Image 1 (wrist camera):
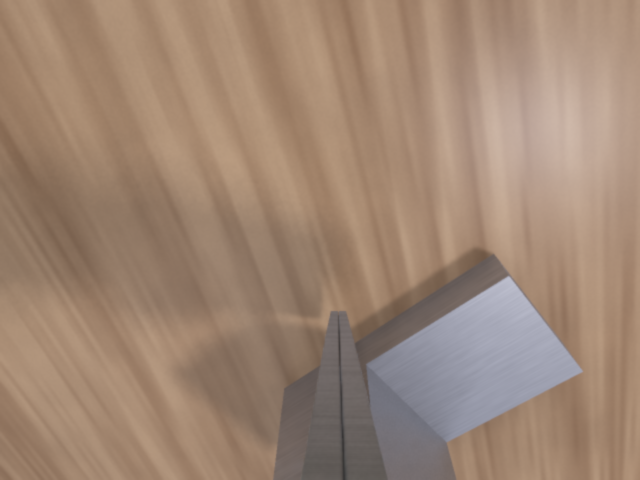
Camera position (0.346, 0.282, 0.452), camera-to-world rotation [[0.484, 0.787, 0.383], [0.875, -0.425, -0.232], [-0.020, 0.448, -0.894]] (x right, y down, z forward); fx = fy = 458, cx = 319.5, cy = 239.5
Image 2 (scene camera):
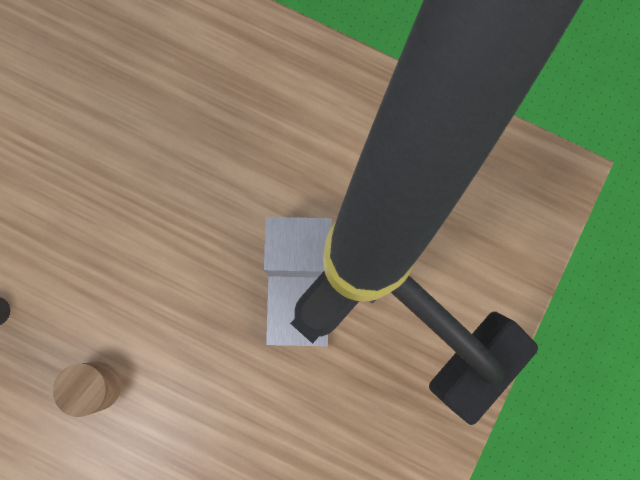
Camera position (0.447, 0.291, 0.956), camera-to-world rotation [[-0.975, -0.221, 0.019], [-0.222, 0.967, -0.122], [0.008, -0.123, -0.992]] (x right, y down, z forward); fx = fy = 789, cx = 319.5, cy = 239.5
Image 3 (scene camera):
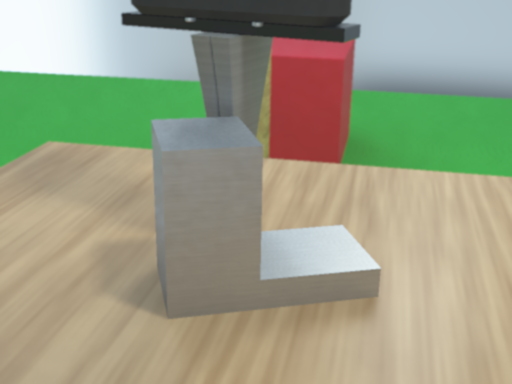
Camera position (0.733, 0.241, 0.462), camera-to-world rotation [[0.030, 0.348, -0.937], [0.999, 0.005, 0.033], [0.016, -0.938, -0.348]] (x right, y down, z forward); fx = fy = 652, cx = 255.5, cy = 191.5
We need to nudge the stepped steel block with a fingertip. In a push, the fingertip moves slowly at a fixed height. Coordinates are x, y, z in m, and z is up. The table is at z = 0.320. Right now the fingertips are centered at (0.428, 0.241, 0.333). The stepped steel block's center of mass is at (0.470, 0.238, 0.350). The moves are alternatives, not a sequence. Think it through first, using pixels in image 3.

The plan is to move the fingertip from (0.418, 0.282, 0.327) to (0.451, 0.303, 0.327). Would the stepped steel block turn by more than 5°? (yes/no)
Center of mass: (226, 224)
Path: (313, 225) to (363, 252)
Looking along the push, its line passes 0.066 m left of the center of mass.
Pushing on the left turns it clockwise.
Answer: yes

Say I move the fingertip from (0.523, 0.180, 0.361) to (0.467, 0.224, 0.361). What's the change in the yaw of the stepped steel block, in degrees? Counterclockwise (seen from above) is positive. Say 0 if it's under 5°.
Center of mass: (226, 224)
Path: (61, 253) to (196, 197)
Looking along the push, its line passes 0.013 m left of the center of mass.
Pushing on the left turns it clockwise.
Answer: -18

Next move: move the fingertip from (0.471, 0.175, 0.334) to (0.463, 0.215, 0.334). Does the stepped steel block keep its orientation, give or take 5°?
Center of mass: (226, 224)
Path: (84, 257) to (177, 249)
Looking along the push, its line passes 0.012 m left of the center of mass.
Pushing on the left turns it clockwise.
Answer: No.

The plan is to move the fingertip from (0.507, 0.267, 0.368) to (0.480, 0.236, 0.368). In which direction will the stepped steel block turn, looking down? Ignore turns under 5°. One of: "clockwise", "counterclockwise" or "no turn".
Center of mass: (226, 224)
Path: (304, 217) to (223, 191)
Looking along the push, its line passes 0.008 m left of the center of mass.
Pushing on the left turns it clockwise.
Answer: clockwise
